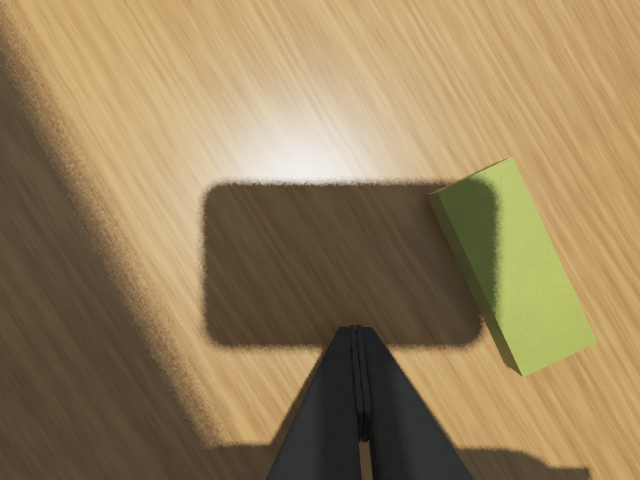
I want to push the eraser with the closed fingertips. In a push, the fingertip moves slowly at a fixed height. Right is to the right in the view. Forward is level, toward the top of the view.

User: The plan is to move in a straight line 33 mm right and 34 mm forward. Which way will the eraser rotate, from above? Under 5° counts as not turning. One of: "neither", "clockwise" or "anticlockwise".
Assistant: clockwise
